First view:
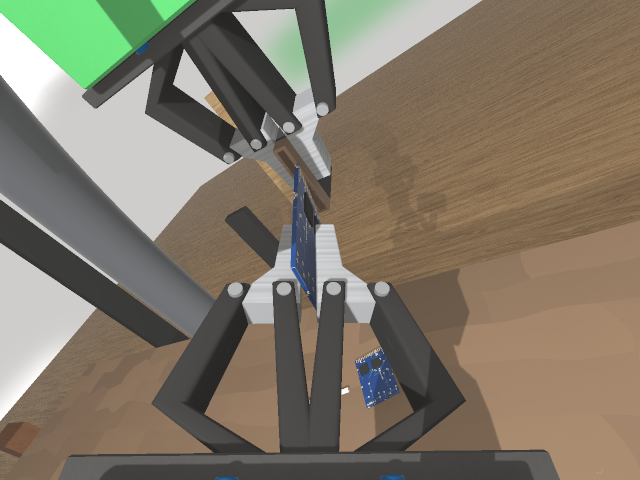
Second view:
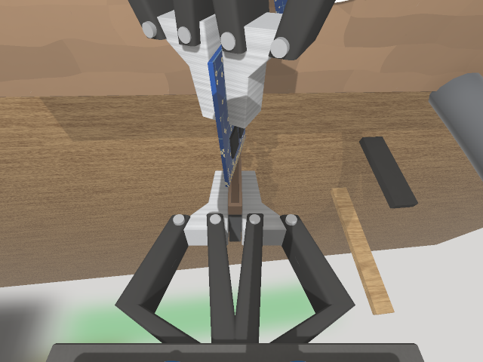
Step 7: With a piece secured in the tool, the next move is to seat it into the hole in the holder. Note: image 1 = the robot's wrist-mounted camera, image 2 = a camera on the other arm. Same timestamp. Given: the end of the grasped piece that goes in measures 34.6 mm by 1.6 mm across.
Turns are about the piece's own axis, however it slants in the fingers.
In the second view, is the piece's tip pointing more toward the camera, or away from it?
away

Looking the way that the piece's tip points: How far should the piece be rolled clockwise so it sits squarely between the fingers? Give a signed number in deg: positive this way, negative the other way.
+17

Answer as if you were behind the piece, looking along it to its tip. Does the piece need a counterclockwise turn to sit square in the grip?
no

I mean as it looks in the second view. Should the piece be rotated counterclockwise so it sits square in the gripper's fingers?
no

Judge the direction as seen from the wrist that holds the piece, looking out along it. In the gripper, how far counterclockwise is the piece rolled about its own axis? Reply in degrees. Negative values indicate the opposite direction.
+17
